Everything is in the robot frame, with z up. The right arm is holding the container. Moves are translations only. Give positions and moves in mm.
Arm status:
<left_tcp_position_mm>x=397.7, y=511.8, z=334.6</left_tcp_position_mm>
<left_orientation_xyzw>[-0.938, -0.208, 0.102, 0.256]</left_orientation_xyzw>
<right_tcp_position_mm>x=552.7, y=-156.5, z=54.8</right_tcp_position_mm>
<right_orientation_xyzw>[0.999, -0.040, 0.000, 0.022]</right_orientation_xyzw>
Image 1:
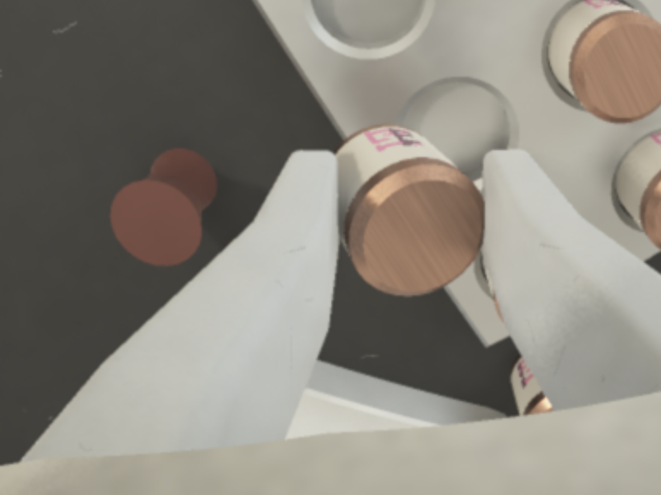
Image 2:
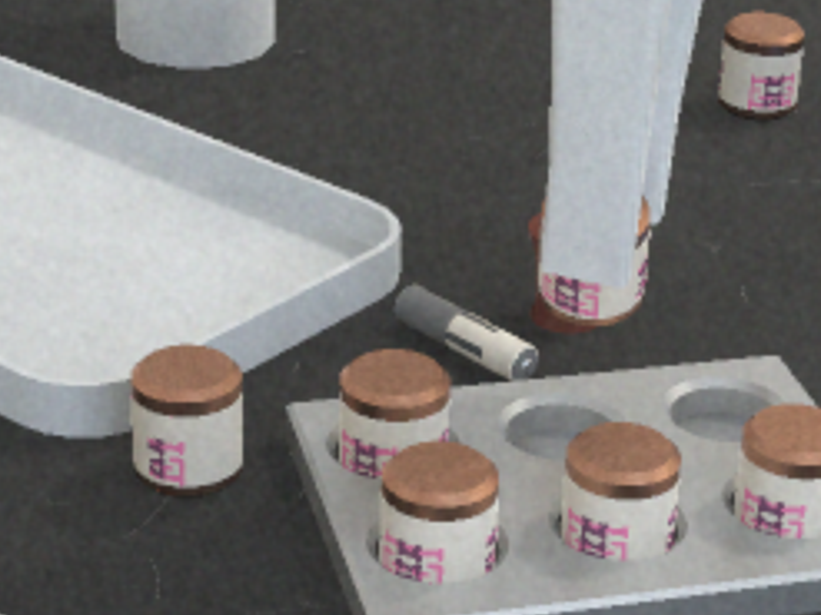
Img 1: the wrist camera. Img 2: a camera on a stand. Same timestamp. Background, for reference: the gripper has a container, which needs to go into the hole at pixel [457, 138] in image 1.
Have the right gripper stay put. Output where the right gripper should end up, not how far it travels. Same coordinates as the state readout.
x=552.7, y=-156.5, z=54.8
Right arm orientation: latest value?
[0.999, -0.040, 0.000, 0.022]
